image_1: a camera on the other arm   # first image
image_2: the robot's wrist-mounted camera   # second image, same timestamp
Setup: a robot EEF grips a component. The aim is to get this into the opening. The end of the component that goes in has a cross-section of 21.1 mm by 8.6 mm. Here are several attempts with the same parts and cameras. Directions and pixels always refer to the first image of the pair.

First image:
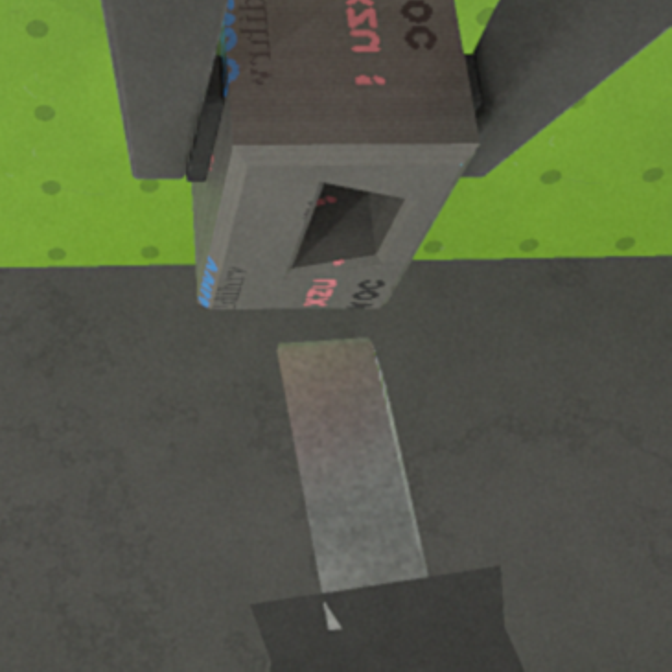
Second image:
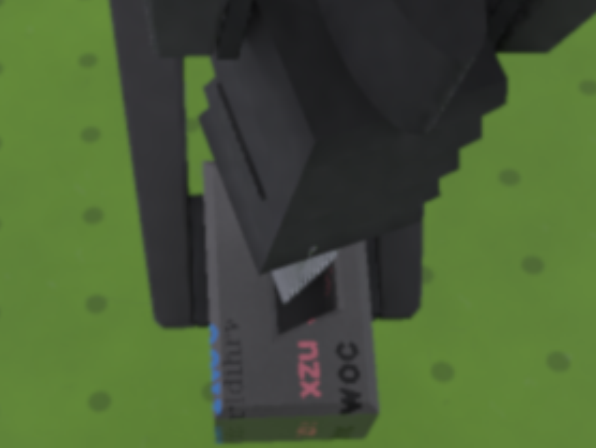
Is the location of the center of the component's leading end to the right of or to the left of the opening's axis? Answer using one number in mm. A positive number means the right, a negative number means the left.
-3.0
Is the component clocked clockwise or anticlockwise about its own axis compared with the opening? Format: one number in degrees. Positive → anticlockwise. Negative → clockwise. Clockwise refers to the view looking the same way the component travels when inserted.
17.7
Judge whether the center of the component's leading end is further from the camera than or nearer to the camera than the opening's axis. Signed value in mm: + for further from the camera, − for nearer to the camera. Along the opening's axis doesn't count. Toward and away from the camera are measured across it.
-1.7
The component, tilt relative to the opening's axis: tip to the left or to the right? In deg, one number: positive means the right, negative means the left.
-5.3
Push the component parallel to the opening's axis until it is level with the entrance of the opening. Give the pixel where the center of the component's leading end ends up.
(320, 230)
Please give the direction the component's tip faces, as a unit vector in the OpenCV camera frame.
[-0.10, -0.89, 0.45]

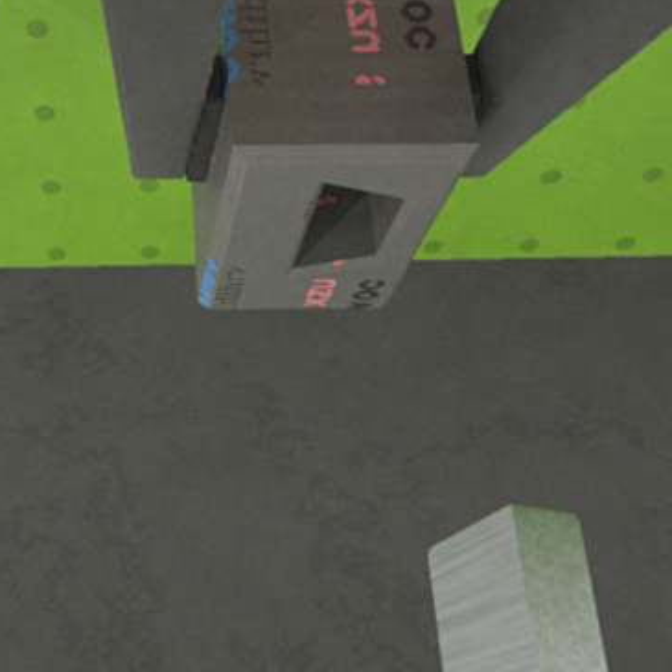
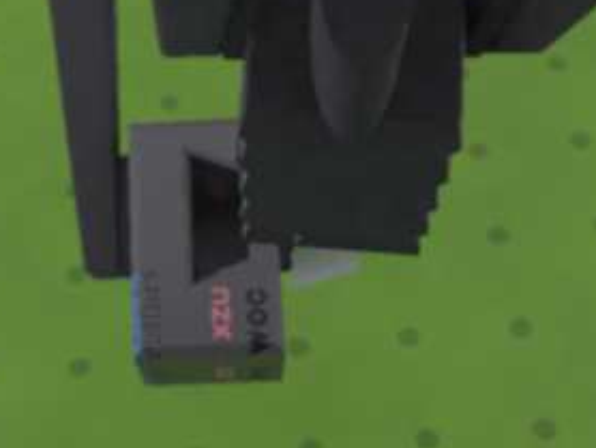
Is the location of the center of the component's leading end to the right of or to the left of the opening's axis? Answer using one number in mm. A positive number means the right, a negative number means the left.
11.6
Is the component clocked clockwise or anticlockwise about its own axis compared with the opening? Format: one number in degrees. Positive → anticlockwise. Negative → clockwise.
-7.4
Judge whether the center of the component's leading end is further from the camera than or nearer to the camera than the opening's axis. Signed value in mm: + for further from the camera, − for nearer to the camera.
14.1
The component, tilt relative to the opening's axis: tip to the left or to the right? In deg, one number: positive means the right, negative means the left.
0.0
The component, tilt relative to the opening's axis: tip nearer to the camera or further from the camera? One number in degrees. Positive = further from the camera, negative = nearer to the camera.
0.3
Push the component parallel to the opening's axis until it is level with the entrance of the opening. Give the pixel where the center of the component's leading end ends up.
(464, 272)
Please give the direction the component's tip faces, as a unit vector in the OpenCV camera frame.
[-0.01, -0.89, 0.45]

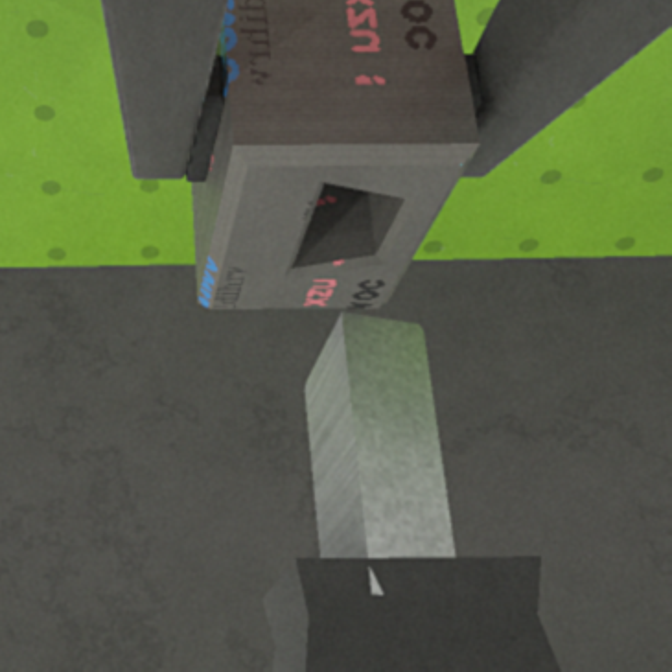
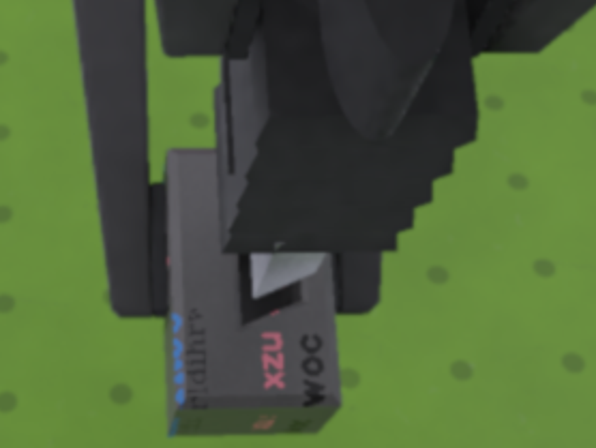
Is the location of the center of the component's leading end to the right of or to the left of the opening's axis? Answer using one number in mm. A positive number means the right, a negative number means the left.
0.0
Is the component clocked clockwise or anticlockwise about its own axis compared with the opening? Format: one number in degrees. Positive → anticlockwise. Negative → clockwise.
0.0
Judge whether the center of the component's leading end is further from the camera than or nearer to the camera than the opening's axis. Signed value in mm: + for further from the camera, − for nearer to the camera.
0.0
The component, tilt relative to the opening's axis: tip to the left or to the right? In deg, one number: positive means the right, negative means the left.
0.0
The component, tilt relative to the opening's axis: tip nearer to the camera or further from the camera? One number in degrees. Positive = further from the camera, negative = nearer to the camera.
0.0
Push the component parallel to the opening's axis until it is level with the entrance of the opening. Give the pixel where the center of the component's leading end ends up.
(349, 234)
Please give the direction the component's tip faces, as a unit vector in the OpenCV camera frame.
[-0.01, -0.89, 0.45]
